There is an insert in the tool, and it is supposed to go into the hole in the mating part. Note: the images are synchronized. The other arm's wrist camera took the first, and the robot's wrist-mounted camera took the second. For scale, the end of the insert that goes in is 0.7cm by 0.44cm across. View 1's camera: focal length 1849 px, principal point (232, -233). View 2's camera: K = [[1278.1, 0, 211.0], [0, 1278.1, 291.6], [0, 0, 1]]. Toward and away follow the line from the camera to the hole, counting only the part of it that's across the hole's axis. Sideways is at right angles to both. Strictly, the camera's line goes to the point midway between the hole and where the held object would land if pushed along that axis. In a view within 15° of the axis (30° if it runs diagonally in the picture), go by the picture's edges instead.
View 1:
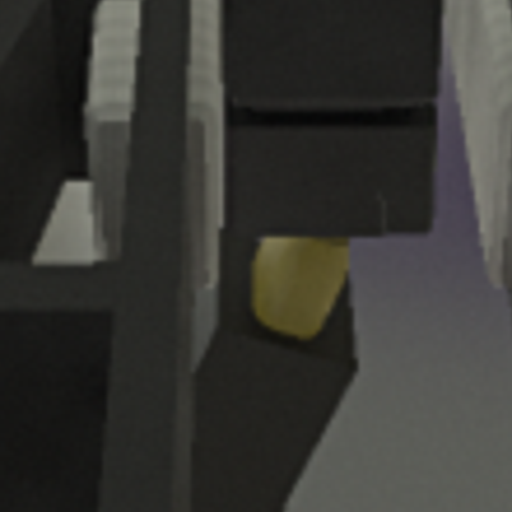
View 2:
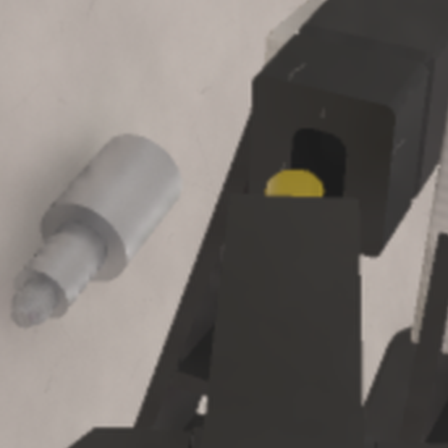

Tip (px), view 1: (324, 217)
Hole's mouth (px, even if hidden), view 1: (323, 158)
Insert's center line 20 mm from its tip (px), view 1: (210, 443)
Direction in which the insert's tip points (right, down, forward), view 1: [0.36, -0.85, -0.38]
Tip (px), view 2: (294, 197)
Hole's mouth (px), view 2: (317, 169)
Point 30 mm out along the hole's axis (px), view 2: (142, 398)
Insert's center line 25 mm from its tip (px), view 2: (283, 423)
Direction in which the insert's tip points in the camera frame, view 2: [0.08, -0.64, 0.76]
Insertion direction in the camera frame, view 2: [0.44, -0.57, 0.69]
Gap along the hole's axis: 5 mm
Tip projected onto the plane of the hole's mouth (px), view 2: (316, 168)
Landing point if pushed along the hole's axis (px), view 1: (325, 158)
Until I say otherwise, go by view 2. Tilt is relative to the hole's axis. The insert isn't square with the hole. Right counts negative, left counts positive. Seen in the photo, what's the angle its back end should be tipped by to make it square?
20°
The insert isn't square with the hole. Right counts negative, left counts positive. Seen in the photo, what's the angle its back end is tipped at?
-20°
